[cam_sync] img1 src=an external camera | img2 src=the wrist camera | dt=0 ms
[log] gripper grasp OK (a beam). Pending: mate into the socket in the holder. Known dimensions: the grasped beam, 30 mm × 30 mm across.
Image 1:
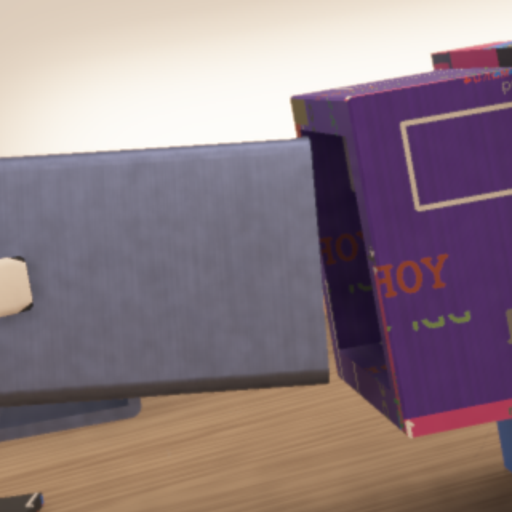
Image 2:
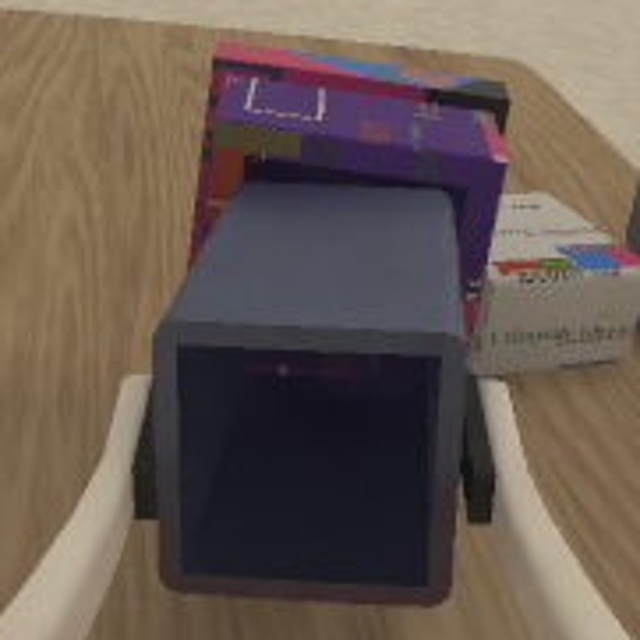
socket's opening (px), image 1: [341, 250]
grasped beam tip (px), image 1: [307, 260]
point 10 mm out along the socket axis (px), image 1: [267, 264]
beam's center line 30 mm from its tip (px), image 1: [77, 276]
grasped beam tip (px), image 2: [339, 291]
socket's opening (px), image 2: [340, 274]
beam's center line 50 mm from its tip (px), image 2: [311, 440]
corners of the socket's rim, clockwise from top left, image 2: [244, 155], [468, 187], [429, 385], [218, 356]
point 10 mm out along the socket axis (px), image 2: [339, 304]
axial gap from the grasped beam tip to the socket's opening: 5 mm
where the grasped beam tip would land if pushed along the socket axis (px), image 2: [339, 277]
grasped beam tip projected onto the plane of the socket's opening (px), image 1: [342, 253]
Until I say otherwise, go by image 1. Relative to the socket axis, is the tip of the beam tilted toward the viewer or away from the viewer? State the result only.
toward
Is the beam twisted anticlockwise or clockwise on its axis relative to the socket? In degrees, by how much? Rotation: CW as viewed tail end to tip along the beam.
anticlockwise, 7°
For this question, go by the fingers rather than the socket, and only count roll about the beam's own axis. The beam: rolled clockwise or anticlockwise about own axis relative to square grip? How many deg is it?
0°
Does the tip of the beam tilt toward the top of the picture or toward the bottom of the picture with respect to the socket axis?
down
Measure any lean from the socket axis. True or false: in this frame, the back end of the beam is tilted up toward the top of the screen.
True
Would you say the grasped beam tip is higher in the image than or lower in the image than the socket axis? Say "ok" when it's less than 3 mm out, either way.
ok
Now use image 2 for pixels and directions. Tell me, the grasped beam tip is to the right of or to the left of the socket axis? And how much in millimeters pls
0 mm
